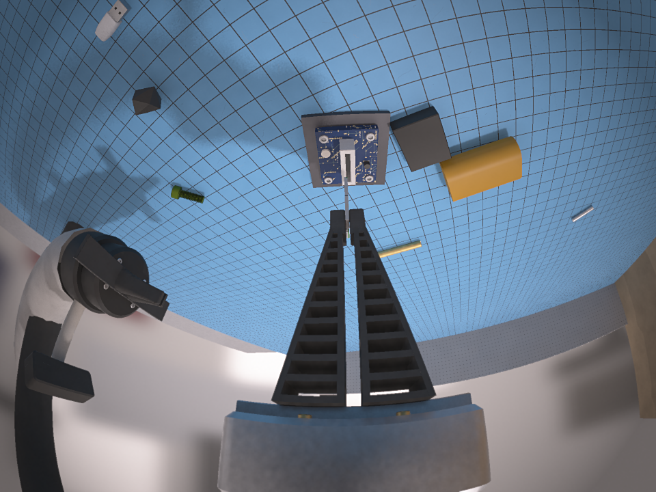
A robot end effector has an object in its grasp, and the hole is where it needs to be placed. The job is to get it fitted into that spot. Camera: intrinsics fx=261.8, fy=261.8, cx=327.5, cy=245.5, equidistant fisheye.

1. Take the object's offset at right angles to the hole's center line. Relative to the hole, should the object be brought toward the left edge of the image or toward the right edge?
It should be brought toward the right edge.
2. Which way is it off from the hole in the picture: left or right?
Left
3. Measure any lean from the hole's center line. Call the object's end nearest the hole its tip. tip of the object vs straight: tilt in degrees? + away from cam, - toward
-9.8°
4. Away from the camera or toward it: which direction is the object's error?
Away from the camera.
